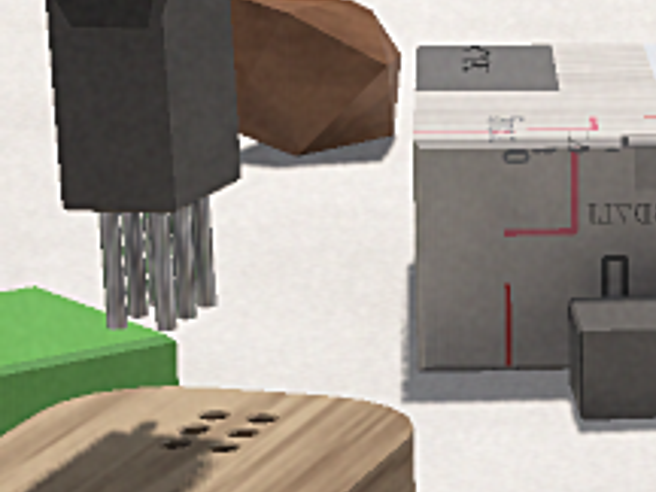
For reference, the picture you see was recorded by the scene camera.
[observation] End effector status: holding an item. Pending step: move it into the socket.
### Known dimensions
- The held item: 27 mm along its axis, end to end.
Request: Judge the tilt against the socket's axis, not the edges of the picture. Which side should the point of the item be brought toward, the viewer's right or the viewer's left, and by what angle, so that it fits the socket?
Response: The viewer's left, 2°

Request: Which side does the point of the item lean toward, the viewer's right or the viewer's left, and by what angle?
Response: The viewer's right, 2°

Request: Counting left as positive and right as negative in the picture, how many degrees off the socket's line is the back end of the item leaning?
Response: 2°

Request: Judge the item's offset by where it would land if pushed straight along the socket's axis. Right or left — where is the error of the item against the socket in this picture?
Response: Left

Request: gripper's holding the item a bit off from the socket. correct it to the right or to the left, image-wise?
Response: to the right

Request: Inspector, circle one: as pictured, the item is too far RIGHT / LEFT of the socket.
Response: Left

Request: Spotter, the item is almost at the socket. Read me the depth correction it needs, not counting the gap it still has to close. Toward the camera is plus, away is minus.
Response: +2.3 mm

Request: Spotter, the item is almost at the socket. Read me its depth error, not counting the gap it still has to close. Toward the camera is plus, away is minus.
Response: -2.3 mm

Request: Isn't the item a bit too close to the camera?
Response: No
